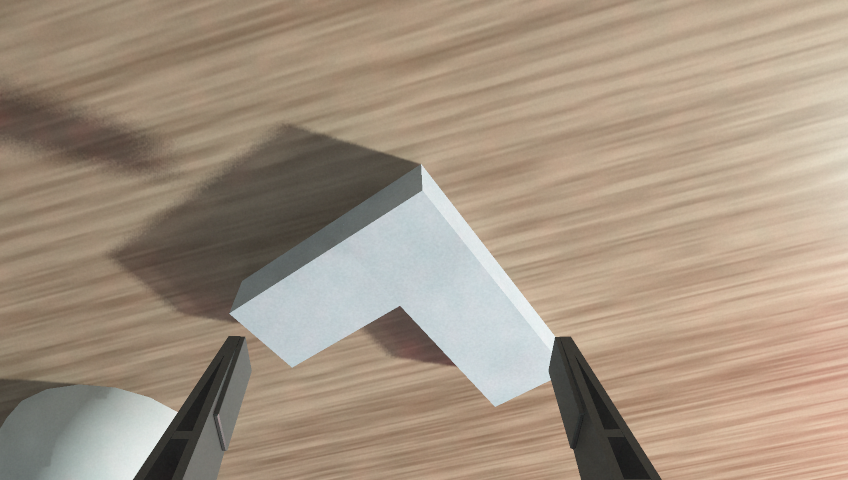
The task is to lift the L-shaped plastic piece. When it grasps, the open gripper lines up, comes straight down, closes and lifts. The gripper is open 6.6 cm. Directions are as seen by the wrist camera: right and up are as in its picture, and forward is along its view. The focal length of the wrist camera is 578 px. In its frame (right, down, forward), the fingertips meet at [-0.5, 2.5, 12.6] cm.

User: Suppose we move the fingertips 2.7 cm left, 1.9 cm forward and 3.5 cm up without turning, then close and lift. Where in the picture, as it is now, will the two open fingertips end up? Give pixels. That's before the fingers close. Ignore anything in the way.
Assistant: [165, 198] and [430, 200]

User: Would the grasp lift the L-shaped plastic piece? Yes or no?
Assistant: No
